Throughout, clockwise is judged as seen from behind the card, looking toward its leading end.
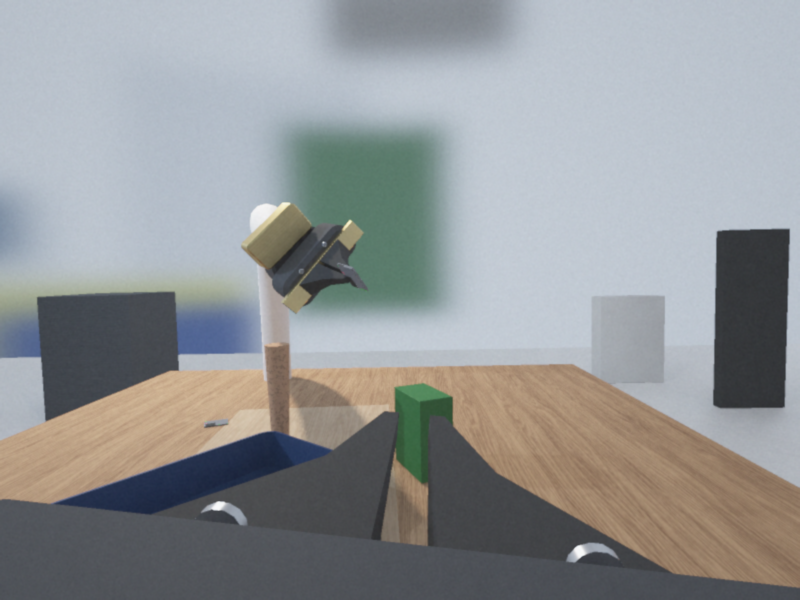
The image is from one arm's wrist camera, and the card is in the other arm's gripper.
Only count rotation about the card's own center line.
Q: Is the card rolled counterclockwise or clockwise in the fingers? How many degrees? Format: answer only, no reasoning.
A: Counterclockwise, 11°
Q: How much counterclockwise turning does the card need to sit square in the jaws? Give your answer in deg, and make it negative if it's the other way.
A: -11
